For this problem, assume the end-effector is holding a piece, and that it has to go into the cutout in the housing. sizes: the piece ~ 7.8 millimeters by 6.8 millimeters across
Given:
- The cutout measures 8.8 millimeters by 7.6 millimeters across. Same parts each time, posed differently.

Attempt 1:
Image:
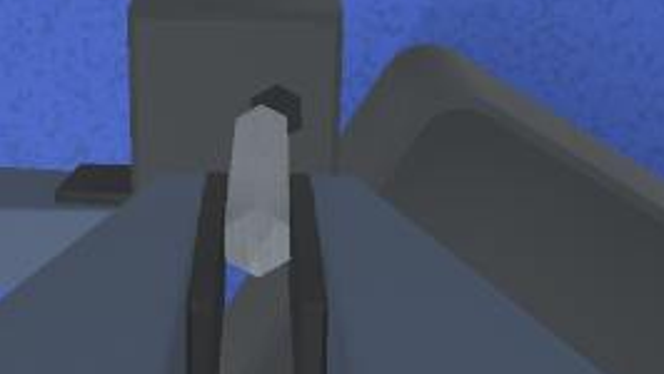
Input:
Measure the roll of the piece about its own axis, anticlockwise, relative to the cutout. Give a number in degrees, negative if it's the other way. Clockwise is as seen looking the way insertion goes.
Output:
+3
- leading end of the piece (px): (262,131)
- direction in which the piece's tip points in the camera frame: [0.01, -0.31, 0.95]

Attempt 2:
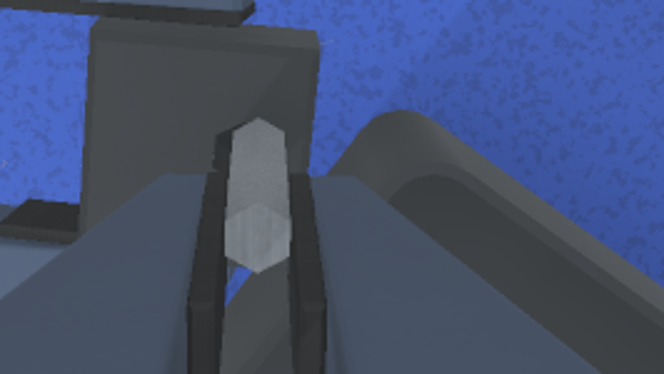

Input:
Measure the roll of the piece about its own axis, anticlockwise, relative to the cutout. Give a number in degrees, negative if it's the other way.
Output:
+5
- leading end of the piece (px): (258,145)
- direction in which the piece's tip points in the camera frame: [-0.01, -0.24, 0.97]

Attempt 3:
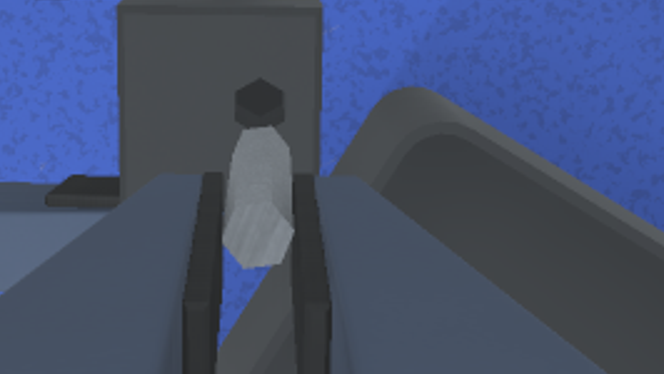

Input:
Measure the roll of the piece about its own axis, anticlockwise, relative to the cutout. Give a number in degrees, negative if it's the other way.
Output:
-21
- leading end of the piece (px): (260,152)
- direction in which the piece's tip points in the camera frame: [0.00, -0.21, 0.98]

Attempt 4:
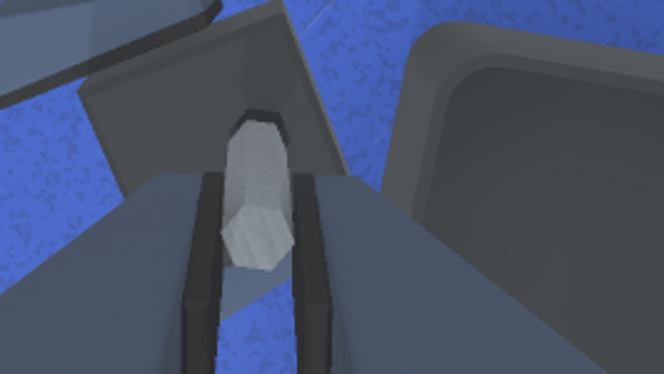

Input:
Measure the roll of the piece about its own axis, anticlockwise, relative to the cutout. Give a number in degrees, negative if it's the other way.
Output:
0
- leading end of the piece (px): (257,146)
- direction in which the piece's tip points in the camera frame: [-0.01, -0.24, 0.97]

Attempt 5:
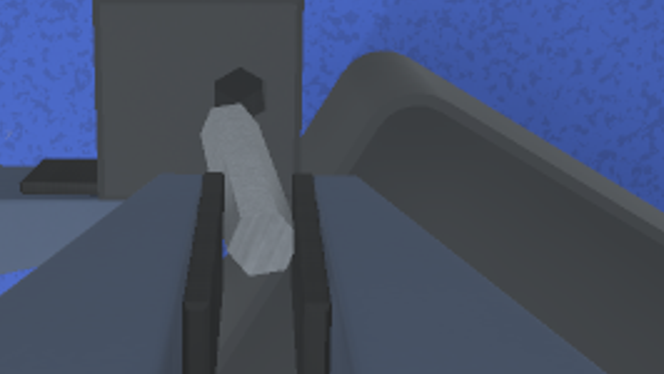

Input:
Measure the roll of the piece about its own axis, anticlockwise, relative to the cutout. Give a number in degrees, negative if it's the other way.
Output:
-22
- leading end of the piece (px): (229,129)
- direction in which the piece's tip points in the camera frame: [-0.13, -0.32, 0.94]

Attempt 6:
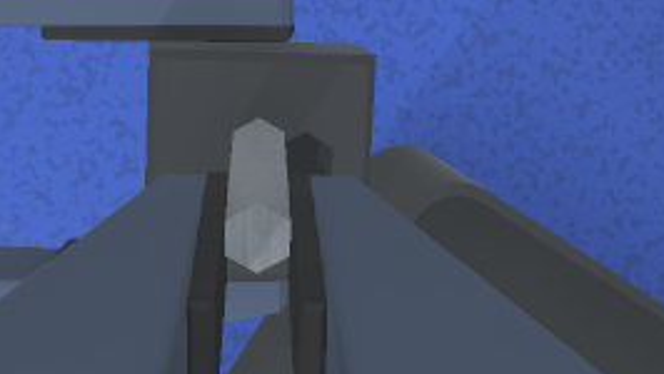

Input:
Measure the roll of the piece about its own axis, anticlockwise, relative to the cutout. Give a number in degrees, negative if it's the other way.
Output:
+2
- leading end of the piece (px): (258,145)
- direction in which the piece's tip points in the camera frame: [-0.01, -0.24, 0.97]

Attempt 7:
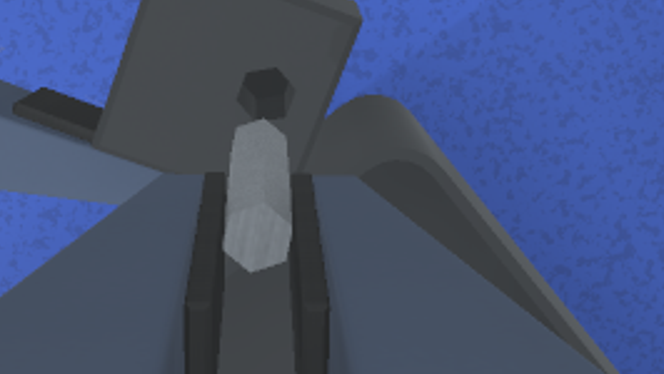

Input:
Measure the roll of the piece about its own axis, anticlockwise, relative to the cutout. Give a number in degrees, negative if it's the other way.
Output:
+9
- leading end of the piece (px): (258,145)
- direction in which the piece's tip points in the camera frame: [-0.01, -0.24, 0.97]

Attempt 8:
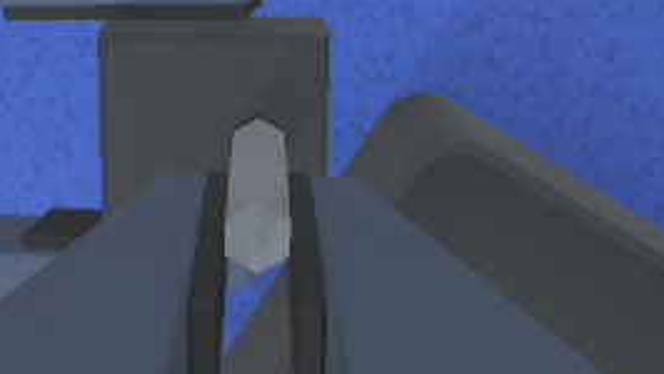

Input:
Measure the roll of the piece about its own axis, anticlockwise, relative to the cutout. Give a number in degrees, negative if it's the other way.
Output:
0
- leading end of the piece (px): (258,145)
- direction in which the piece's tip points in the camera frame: [-0.01, -0.24, 0.97]
